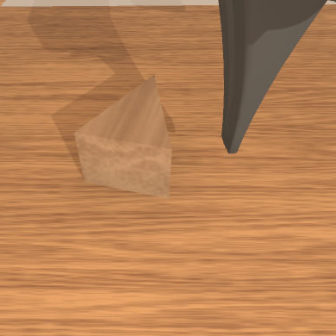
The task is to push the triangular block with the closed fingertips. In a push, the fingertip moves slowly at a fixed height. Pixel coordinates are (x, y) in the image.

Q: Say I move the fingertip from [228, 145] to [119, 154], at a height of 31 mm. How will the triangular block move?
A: It slides, and turns clockwise by about 40° (seen from above).
